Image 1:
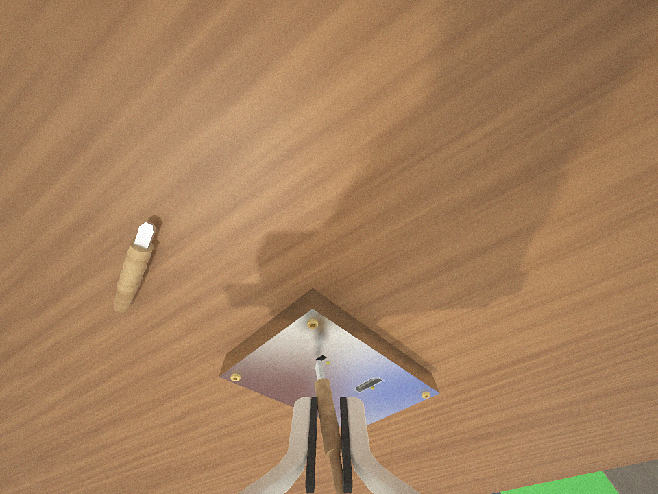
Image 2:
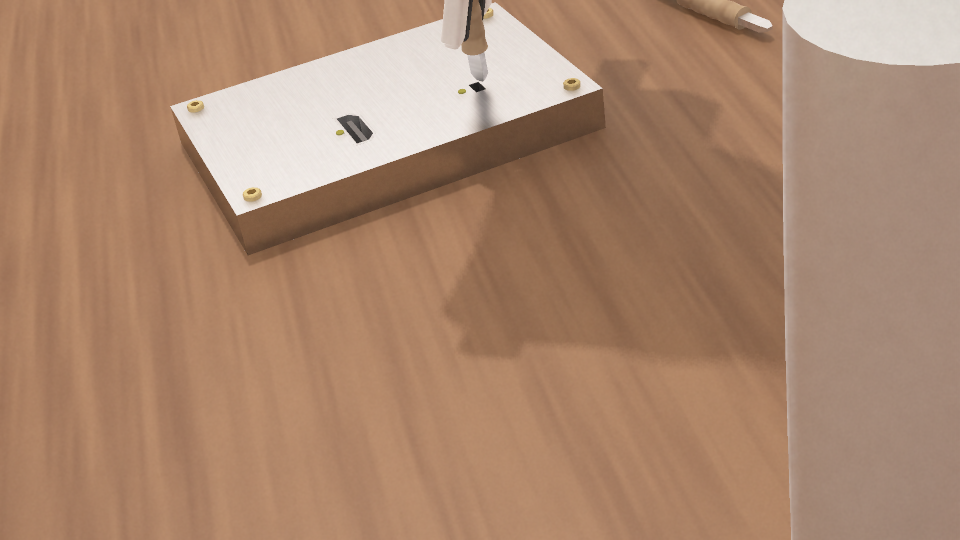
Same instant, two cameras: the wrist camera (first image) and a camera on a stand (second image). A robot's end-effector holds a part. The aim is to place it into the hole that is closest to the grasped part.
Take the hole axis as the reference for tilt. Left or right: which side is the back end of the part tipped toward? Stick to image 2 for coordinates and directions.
Left

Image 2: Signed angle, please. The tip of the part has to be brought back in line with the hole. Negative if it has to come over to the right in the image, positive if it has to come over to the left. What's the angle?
2°

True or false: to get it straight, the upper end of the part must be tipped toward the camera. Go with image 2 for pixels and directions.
False

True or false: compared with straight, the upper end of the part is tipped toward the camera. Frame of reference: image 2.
True

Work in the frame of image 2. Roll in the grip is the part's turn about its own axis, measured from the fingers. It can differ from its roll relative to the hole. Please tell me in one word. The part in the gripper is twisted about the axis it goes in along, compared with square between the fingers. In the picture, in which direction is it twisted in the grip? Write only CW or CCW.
CW

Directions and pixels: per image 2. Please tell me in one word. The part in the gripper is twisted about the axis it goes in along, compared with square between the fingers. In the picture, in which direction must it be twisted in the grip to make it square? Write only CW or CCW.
CCW

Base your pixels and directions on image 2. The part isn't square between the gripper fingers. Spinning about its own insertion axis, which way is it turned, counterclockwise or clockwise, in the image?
clockwise

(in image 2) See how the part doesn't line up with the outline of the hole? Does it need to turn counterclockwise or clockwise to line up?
clockwise

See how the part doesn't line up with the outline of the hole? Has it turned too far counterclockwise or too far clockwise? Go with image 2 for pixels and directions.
counterclockwise

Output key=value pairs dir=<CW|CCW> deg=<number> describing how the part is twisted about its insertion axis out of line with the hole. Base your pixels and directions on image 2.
dir=CCW deg=29

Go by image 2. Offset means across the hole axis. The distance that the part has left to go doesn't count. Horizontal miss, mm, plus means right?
1 mm

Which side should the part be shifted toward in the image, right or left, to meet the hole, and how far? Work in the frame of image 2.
Left, 1 mm

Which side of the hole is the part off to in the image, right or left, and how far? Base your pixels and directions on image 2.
Right, 1 mm

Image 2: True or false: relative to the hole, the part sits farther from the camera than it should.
True

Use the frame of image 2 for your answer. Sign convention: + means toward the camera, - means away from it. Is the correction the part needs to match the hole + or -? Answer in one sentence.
The correction is +.

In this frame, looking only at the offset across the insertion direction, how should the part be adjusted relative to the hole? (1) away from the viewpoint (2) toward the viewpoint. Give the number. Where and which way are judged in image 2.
2
